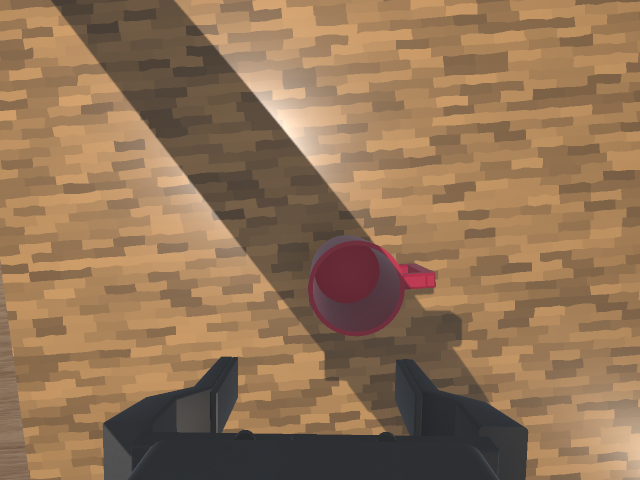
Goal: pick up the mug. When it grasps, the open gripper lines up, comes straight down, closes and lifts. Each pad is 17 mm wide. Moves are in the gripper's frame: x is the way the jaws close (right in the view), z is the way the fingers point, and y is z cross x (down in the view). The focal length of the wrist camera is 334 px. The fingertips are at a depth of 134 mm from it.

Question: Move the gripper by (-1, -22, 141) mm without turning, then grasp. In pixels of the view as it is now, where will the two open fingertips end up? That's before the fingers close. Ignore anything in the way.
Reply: (279, 269) and (356, 270)

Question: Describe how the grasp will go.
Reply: It's held firmly, and lifts cleanly.
